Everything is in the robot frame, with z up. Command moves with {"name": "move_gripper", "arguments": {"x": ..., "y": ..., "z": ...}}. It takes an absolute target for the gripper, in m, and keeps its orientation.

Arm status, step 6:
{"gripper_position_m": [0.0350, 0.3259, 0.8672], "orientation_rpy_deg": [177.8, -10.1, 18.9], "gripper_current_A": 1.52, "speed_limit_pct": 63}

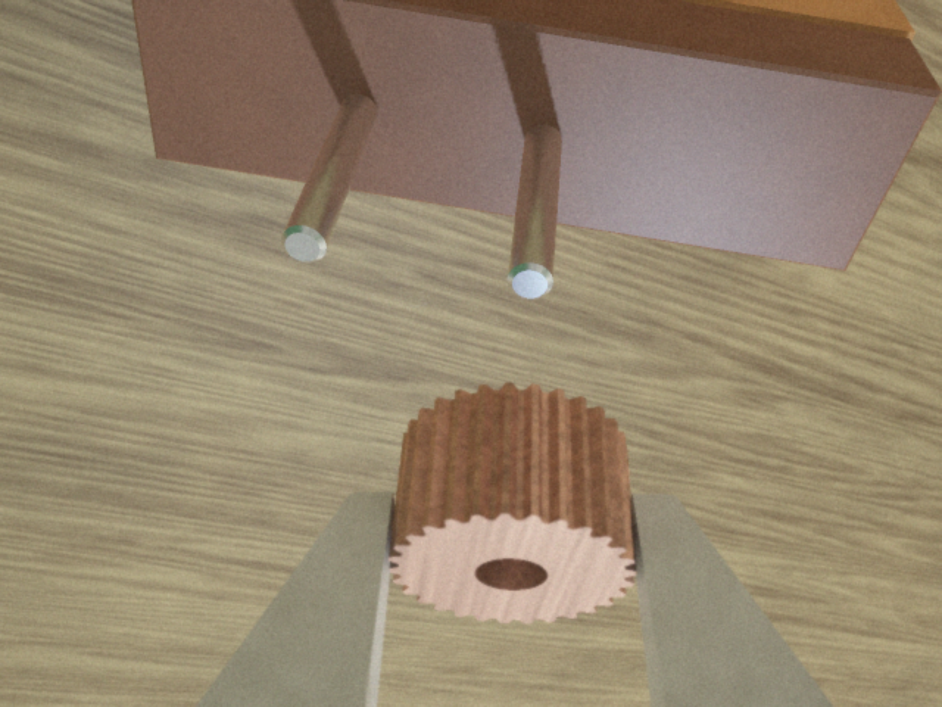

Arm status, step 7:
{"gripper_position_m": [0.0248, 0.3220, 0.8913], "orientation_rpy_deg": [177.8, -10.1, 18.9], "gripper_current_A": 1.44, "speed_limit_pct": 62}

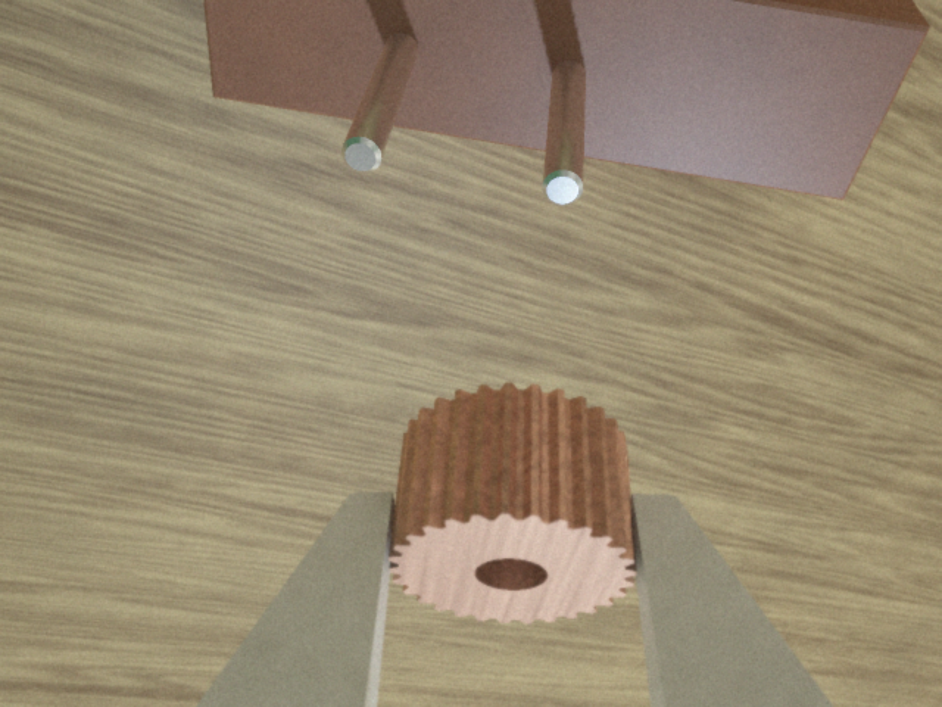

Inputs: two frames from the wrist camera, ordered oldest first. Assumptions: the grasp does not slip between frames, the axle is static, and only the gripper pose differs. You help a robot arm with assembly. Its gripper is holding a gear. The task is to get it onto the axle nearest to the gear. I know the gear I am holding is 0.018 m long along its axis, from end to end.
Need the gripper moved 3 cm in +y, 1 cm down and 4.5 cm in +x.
{"name": "move_gripper", "arguments": {"x": 0.0698, "y": 0.3520, "z": 0.8813}}
